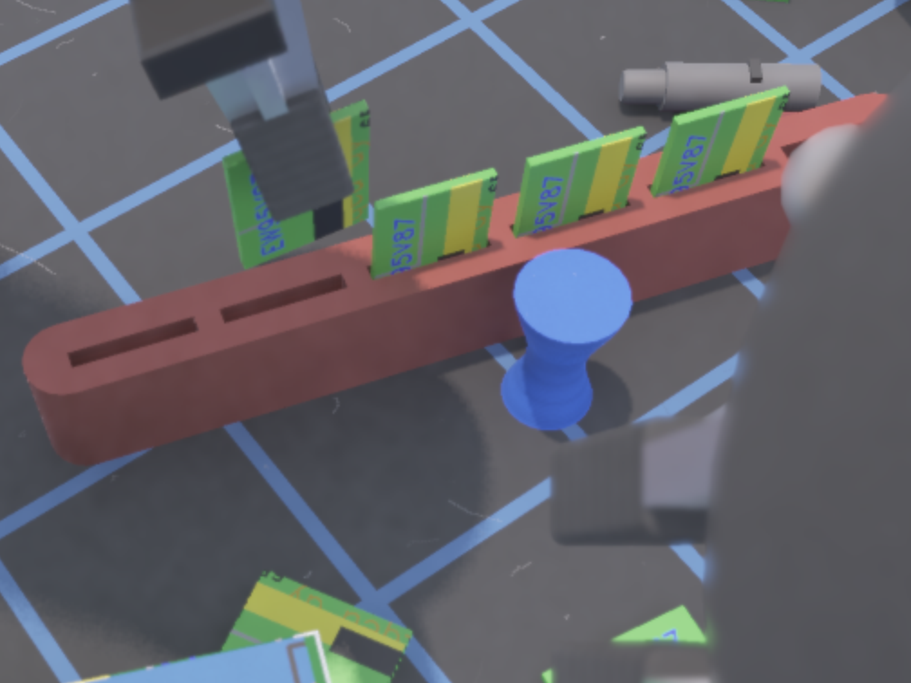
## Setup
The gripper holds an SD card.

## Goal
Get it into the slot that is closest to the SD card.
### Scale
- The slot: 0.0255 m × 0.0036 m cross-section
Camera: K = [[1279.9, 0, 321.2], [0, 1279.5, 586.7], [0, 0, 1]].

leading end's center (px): x=304, y=239
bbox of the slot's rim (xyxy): [219, 273, 347, 323]
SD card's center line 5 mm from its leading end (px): x=303, y=225
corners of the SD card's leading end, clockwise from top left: x=240, y=260, x=363, y=209, x=368, y=219, x=245, y=270
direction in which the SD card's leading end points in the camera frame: [0.03, 0.25, 0.97]
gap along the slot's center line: 23 mm
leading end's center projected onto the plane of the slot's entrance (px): x=306, y=320
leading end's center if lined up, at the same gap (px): x=279, y=216
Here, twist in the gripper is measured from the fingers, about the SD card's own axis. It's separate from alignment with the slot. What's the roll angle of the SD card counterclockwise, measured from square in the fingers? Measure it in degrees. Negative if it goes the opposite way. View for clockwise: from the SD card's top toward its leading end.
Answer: 12
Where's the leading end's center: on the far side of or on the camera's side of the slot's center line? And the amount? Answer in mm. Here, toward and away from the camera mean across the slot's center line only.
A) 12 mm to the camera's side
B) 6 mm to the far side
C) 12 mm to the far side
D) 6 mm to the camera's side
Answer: D
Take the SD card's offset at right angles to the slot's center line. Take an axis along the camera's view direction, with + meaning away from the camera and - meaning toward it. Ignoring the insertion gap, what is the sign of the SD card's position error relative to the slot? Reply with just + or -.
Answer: -
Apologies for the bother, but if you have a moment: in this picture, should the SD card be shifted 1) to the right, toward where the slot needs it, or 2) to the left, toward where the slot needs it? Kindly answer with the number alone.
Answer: 2
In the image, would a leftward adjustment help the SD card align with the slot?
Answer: Yes
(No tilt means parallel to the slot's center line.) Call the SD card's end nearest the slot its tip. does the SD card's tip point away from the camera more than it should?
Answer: yes
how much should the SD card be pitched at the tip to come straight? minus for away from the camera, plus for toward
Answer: +10°
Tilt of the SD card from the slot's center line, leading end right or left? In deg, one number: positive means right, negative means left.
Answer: 2
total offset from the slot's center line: 7 mm
